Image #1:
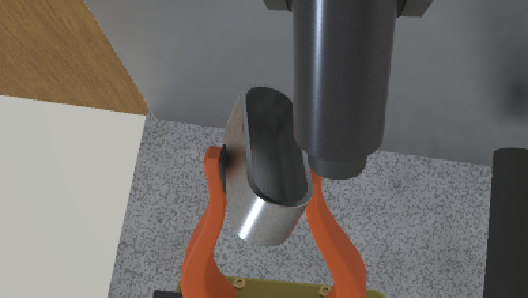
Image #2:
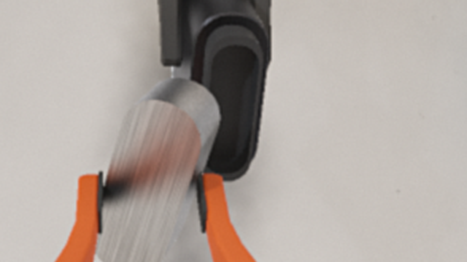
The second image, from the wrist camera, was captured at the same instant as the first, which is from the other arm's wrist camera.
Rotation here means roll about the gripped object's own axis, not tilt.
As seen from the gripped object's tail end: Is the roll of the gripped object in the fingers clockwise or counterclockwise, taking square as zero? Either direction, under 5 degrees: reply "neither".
Clockwise
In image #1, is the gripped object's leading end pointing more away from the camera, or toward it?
Toward
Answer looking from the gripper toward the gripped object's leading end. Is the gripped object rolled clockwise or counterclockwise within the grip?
Clockwise
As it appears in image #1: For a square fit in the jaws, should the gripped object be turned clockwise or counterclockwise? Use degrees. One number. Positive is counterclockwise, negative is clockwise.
-15
